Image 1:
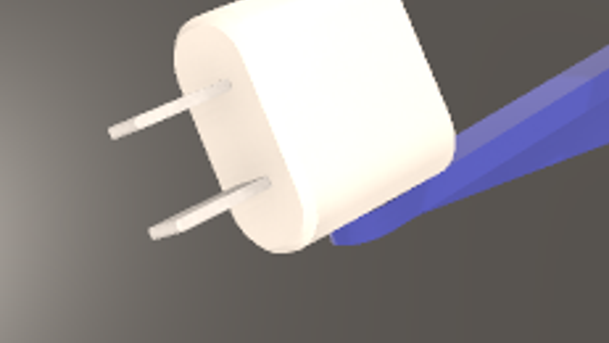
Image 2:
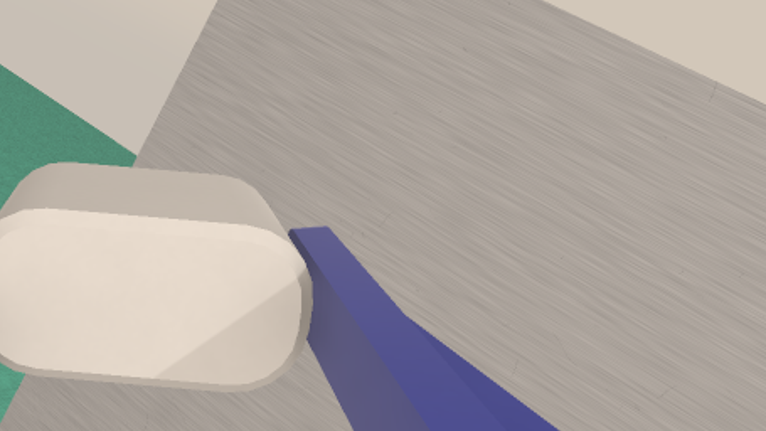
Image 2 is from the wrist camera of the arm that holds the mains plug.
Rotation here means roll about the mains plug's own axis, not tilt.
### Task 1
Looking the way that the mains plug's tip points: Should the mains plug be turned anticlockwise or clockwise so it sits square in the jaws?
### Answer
anticlockwise

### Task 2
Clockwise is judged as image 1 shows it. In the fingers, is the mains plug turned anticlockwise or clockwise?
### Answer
anticlockwise

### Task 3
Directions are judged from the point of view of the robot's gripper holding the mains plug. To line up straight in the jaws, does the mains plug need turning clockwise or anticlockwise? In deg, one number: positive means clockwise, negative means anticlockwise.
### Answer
-9

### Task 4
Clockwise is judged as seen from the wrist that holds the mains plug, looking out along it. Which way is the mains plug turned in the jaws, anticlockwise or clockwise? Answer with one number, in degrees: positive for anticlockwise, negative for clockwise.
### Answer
-9

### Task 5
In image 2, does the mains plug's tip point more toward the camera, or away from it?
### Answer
away
